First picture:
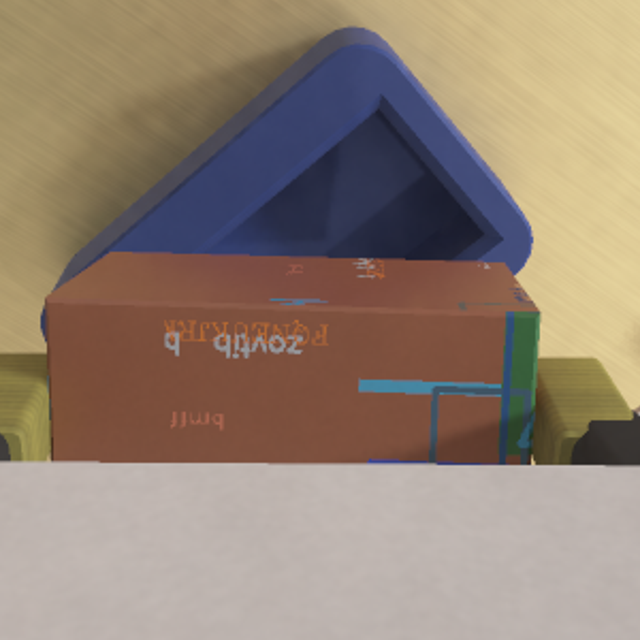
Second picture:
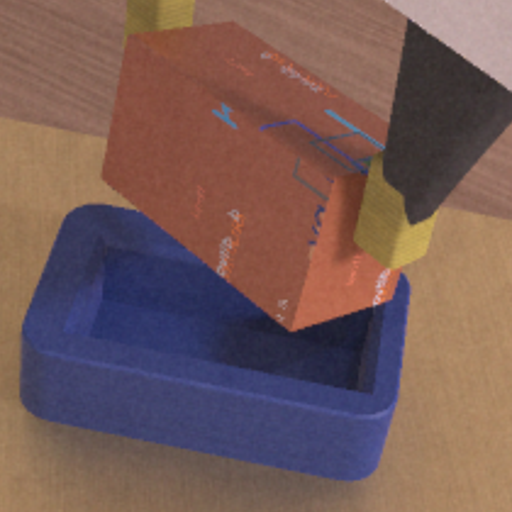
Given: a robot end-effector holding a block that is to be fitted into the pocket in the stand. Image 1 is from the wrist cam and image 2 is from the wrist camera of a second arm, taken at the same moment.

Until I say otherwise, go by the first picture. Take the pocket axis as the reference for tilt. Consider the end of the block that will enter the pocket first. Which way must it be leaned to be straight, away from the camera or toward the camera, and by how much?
Toward the camera, 11°

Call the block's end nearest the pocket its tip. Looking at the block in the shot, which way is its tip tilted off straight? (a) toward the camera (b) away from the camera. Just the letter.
b

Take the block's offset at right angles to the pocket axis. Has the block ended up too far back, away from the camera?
Yes

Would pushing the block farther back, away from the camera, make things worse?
Yes

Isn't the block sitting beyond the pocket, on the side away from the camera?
Yes

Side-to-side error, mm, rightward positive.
1 mm

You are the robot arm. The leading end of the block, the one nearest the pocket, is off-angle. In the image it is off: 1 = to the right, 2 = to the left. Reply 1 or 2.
1

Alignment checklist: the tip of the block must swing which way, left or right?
left

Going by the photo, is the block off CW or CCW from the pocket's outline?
It's off 42° CW.

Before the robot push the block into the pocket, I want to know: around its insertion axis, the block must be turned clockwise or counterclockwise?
Counterclockwise

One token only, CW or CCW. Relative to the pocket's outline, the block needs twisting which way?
CCW
